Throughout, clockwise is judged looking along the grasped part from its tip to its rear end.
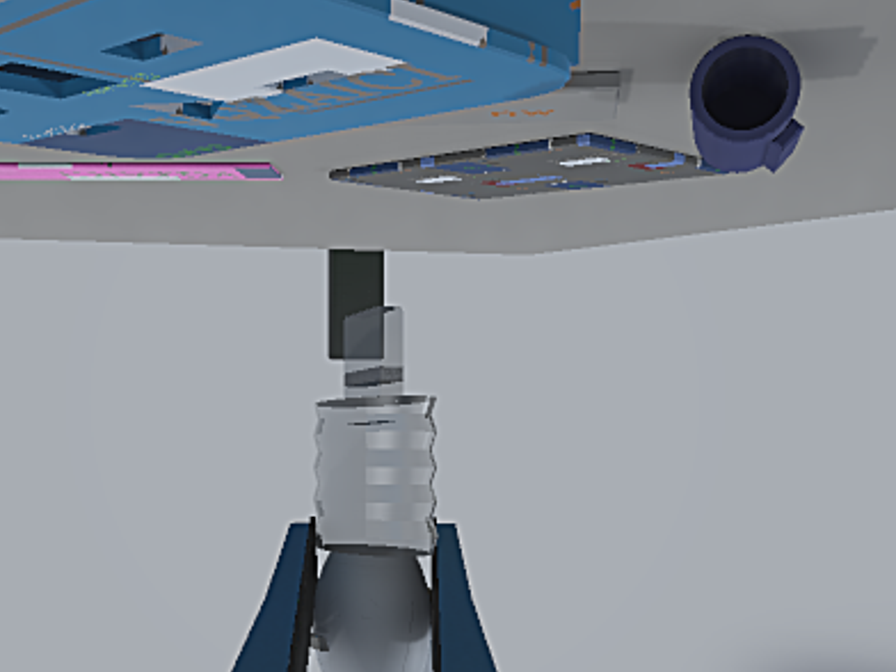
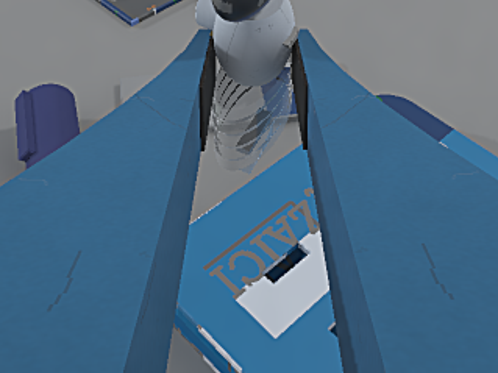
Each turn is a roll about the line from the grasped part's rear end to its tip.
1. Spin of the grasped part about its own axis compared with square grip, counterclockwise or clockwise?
counterclockwise
